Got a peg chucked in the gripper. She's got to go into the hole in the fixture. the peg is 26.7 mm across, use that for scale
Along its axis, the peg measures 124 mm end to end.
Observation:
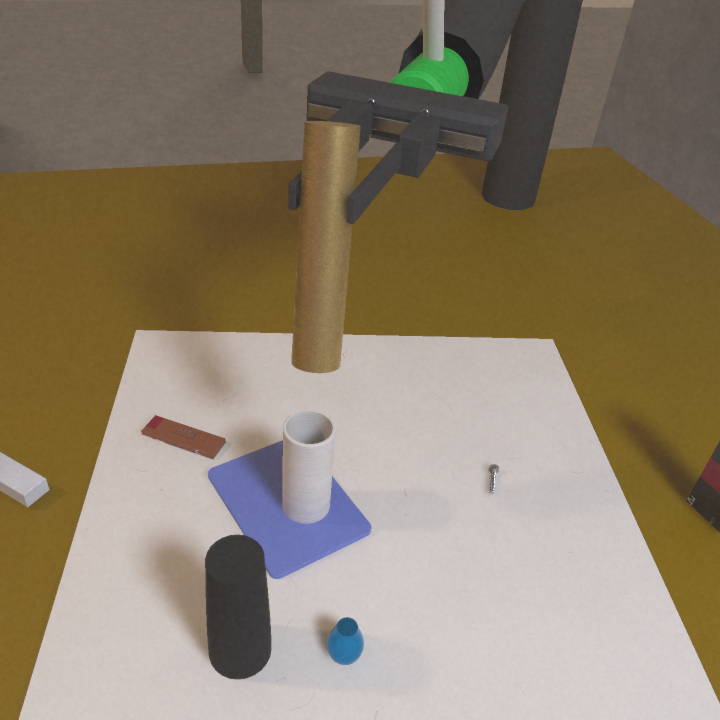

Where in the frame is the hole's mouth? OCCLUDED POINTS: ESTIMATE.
[309, 427]

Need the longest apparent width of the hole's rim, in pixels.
47 px

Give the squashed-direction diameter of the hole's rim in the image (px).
32 px

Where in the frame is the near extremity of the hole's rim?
[308, 444]

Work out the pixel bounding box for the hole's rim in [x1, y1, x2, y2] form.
[286, 411, 332, 443]

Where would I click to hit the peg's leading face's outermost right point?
[340, 364]

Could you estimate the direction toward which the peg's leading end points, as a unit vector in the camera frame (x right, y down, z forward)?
[-0.08, 0.92, 0.39]

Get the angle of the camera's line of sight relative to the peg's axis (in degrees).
67°

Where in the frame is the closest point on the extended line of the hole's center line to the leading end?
[312, 368]

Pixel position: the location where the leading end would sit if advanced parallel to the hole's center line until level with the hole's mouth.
[313, 422]

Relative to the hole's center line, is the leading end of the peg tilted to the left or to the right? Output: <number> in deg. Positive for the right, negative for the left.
-1

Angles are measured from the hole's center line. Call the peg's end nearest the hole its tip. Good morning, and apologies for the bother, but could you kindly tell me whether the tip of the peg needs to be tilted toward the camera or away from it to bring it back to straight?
Away

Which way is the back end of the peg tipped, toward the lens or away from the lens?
Away from the lens

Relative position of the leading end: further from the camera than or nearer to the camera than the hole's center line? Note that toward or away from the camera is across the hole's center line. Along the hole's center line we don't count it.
Further

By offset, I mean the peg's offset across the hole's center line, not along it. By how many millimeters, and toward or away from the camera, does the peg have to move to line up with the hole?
4.5 mm toward the camera.

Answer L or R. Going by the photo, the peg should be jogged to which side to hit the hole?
L
